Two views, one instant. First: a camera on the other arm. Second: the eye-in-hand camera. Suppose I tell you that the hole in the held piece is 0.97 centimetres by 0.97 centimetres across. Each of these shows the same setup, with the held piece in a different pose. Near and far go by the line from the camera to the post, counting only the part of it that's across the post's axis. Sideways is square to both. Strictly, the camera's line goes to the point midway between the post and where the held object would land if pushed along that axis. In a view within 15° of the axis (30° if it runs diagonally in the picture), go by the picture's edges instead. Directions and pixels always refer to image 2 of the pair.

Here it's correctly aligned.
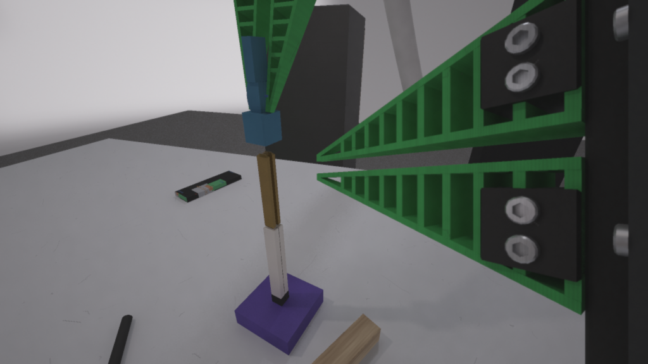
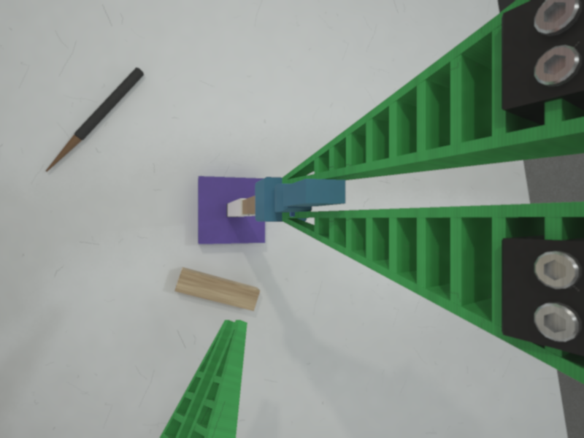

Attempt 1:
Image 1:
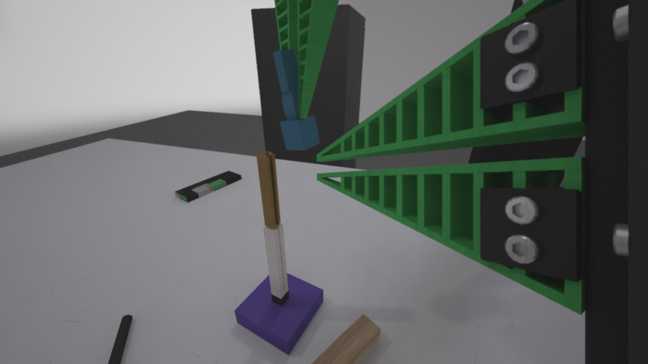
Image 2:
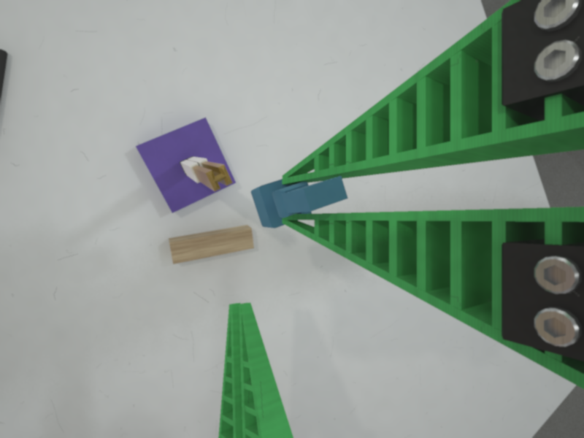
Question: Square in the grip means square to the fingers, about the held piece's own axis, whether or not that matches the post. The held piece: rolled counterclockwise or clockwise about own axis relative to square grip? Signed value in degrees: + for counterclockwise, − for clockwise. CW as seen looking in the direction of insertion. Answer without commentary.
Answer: 19
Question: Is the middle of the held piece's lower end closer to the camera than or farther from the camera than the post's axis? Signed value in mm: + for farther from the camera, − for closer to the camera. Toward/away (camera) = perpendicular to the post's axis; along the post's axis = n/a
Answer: 26.7
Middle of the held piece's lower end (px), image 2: [274, 203]
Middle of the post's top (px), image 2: [220, 178]
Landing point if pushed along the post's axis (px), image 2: [272, 202]

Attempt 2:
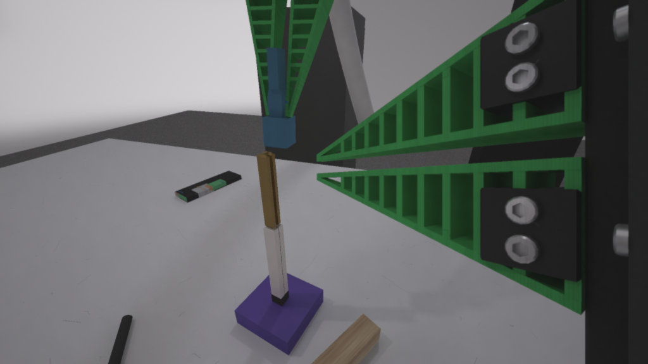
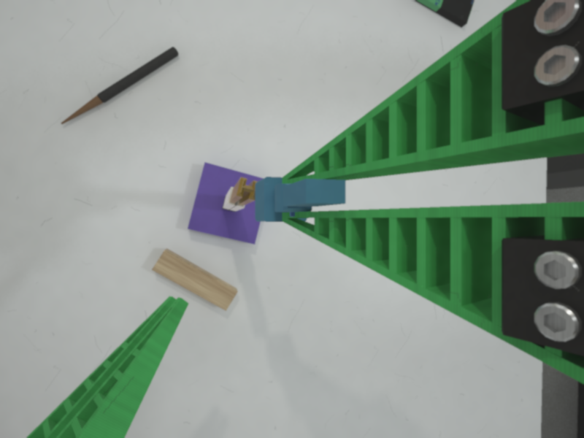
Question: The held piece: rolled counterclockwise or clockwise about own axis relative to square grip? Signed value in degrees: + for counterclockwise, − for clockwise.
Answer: 0
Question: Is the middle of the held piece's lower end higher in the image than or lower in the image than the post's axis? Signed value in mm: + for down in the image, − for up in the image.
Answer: 6.3
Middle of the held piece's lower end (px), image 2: [274, 201]
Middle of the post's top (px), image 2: [248, 188]
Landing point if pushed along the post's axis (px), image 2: [273, 202]

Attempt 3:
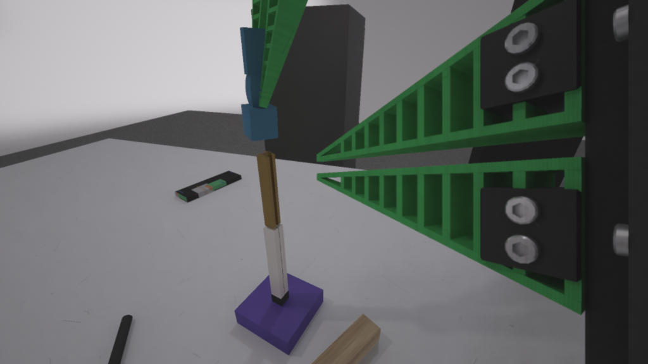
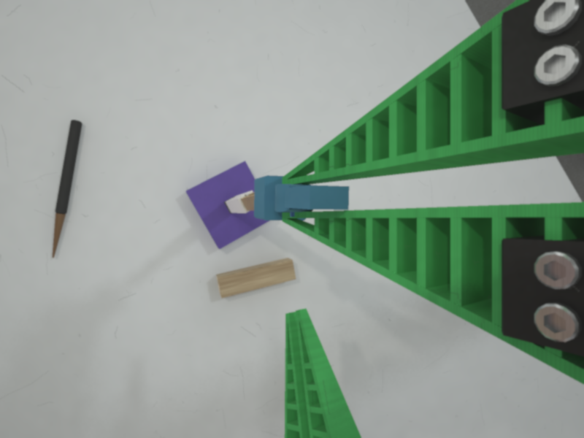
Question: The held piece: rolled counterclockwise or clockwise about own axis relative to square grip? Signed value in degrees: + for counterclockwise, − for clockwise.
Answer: 0
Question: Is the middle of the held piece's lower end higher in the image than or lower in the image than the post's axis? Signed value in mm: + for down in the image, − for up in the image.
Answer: 0.9
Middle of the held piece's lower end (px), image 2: [273, 198]
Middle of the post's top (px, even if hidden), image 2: [271, 197]
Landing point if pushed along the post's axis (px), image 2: [267, 199]
